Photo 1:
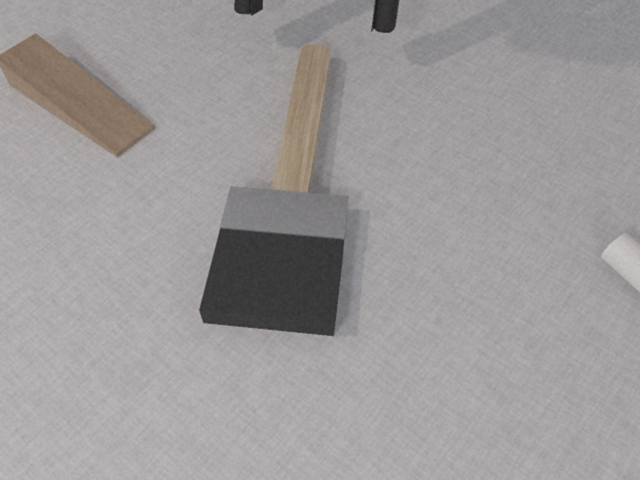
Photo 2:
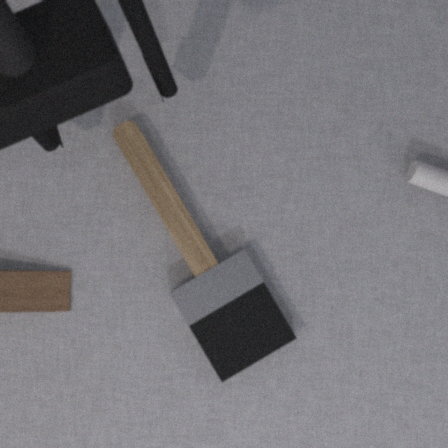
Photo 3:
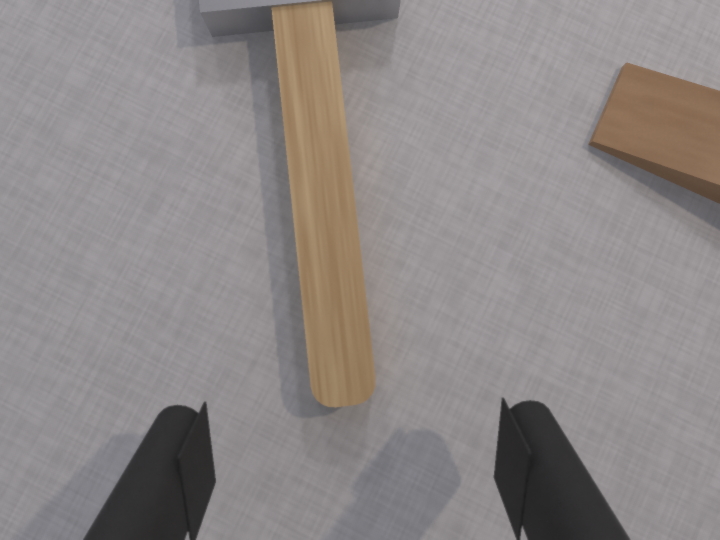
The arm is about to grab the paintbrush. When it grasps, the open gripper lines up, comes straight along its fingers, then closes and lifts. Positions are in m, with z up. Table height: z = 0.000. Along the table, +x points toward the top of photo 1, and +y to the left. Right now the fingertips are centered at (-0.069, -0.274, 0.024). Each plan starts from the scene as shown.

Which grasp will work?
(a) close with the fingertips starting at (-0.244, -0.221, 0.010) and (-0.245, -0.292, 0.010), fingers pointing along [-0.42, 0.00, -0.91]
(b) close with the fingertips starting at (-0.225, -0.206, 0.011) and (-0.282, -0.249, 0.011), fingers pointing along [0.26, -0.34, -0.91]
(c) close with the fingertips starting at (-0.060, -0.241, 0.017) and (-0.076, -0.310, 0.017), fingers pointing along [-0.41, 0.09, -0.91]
(a)

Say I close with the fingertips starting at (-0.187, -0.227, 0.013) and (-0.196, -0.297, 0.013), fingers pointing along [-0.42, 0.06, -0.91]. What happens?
It's held firmly, and lifts cleanly.

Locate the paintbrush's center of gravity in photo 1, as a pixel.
(289, 201)

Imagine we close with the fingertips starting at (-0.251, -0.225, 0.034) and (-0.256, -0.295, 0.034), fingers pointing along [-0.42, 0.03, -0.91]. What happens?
The fingers miss it, and close on air.

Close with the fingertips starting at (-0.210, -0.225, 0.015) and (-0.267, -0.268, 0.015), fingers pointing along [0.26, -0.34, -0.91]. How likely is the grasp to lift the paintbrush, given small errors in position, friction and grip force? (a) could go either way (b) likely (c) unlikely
c

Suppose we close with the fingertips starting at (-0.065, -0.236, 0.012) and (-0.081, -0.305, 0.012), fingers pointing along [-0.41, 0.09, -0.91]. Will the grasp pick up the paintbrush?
No.

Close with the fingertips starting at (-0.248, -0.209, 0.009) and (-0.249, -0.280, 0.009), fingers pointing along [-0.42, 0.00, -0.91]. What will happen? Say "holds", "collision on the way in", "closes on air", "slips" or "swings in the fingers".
collision on the way in

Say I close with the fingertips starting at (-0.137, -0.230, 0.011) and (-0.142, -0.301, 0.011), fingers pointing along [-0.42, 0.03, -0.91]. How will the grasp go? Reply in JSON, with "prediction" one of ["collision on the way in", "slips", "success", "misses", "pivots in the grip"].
{"prediction": "success"}

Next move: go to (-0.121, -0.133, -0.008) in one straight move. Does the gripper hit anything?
Yes

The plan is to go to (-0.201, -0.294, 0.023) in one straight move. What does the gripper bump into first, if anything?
Nothing

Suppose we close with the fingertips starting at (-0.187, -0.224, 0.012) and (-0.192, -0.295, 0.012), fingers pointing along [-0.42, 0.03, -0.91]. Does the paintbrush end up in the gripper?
Yes

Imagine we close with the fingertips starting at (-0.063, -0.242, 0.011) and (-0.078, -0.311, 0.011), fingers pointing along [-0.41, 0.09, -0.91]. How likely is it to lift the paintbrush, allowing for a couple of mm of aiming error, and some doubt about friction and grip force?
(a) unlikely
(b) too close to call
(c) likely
a

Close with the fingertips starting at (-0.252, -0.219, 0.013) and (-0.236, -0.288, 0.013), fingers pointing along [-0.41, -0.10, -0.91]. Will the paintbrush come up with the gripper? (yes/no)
no

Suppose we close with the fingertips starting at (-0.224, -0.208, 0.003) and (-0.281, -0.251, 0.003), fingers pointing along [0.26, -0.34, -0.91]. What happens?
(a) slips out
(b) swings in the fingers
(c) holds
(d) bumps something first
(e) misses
d

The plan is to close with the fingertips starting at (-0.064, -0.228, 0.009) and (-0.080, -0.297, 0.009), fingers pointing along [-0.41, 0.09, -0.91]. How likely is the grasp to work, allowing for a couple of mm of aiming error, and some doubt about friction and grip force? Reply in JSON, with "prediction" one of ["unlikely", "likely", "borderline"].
{"prediction": "borderline"}
